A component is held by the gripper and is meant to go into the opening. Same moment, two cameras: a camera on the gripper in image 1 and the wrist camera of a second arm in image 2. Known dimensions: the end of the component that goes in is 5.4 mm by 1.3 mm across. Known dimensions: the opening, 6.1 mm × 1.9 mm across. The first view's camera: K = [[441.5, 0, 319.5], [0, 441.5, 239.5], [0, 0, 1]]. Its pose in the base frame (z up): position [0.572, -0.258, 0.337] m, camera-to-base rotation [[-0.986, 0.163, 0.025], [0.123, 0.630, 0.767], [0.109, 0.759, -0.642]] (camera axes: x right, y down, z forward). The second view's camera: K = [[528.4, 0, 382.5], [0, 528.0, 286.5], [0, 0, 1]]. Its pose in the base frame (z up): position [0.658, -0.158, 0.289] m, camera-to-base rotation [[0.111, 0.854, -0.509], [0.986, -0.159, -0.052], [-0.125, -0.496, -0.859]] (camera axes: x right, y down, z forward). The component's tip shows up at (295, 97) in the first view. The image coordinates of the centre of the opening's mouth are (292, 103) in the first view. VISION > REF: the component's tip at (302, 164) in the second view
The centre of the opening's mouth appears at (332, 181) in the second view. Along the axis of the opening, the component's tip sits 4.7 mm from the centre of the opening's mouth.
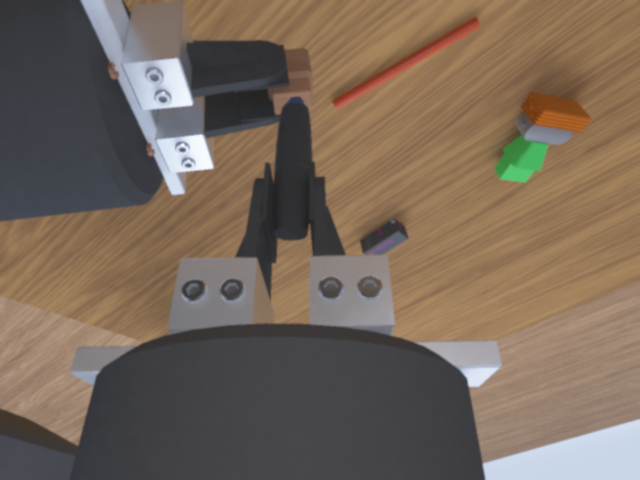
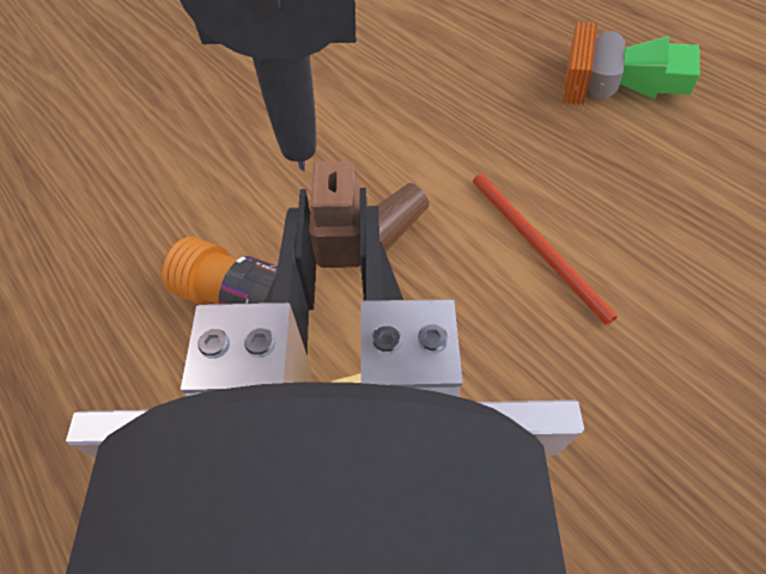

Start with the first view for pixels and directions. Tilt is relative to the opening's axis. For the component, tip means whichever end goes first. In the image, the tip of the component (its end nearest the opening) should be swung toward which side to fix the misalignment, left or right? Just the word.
left

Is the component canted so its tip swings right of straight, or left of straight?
Right

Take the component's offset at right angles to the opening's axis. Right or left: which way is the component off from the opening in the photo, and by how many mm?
Right, 1.3 mm

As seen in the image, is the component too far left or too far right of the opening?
Too far right

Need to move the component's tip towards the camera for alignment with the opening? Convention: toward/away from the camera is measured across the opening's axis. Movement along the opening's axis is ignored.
No

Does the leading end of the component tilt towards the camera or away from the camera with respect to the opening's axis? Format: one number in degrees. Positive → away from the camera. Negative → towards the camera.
-1.2
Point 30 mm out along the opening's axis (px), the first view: (301, 167)
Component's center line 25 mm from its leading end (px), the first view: (293, 154)
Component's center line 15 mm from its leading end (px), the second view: (293, 114)
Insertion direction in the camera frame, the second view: [0.01, 0.51, 0.86]
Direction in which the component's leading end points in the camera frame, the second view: [-0.02, 0.41, 0.91]
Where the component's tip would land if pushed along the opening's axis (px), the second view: (305, 179)
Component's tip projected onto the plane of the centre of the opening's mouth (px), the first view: (294, 88)
